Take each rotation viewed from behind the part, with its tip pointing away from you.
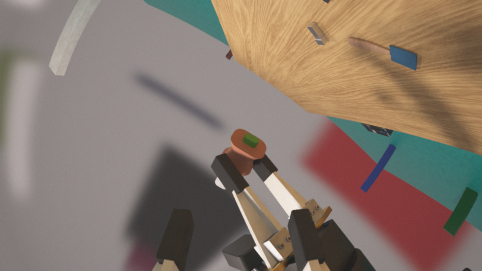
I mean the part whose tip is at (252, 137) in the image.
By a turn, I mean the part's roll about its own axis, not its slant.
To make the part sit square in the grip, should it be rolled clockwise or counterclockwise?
Counterclockwise
